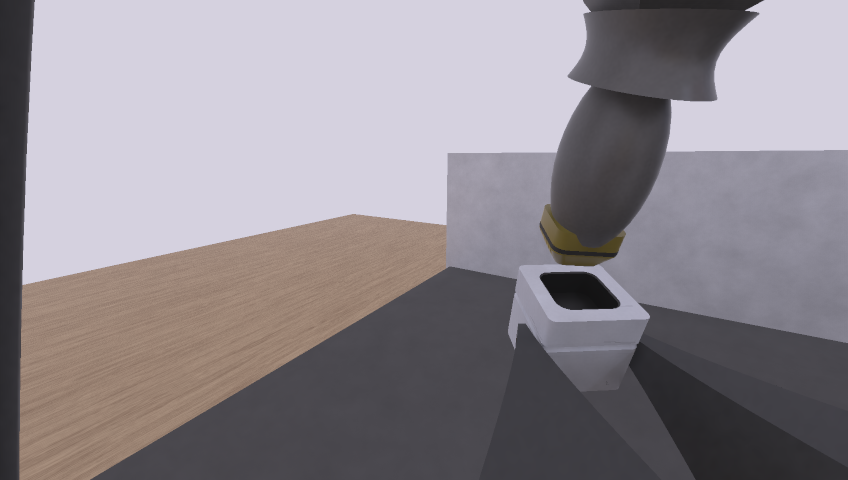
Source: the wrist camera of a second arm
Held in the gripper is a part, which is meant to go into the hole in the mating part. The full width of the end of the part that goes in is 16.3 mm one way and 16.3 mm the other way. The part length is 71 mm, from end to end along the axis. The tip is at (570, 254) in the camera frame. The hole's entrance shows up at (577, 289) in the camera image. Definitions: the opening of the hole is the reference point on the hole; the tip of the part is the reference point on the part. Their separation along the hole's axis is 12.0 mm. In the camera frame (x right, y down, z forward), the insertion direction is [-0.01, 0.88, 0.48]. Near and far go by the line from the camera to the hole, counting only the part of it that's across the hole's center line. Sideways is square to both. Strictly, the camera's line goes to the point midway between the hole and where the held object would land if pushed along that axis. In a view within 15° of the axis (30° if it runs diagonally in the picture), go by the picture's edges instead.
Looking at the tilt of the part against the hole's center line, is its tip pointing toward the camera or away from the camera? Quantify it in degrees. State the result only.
away, 3°
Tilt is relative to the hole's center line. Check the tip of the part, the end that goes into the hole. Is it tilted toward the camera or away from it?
Away from it
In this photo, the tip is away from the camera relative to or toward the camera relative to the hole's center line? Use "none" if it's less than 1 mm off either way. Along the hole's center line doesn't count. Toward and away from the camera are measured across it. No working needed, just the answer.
toward
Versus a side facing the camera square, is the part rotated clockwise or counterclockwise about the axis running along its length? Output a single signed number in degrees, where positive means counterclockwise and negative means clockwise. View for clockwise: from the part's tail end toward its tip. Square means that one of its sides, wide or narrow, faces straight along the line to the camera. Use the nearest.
28
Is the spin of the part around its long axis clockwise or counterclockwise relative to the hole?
clockwise
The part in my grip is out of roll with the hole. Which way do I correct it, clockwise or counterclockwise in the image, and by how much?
Counterclockwise, by 5°.
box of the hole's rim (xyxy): [537, 271, 624, 309]
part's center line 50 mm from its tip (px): (646, 38)
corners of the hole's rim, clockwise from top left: (537, 273), (591, 271), (624, 307), (561, 309)
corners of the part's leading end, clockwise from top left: (545, 242), (582, 244), (598, 267), (556, 264)
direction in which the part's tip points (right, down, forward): [-0.05, 0.84, 0.55]
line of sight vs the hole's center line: 58°
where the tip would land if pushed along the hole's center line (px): (560, 289)
